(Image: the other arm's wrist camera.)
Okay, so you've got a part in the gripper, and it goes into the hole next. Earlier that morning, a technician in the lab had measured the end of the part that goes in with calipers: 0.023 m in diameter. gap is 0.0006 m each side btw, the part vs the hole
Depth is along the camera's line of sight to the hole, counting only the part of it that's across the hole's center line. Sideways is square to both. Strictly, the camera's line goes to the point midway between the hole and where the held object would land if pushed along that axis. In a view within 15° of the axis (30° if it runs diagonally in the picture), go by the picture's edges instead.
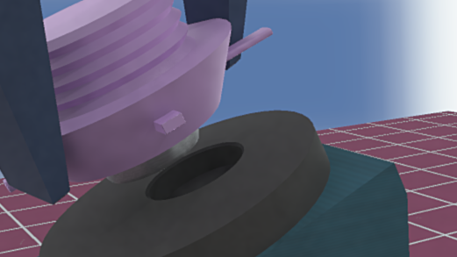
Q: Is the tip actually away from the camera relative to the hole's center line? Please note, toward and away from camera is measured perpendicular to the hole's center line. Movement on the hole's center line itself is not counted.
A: no

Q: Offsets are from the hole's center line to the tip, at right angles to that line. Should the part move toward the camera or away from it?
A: away

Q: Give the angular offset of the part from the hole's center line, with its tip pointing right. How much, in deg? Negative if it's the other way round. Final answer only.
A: 1.1

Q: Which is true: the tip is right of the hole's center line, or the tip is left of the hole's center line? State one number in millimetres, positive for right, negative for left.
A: -6.7
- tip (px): (154, 156)
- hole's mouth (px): (194, 169)
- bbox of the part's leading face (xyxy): [110, 130, 198, 183]
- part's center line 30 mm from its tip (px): (92, 40)
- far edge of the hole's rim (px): (187, 156)
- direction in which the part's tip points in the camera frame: [0.37, 0.87, 0.33]
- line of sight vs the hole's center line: 70.6 deg
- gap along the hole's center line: 8.8 mm
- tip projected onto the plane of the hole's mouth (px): (171, 188)
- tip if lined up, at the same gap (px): (179, 138)
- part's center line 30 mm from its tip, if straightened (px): (94, 38)
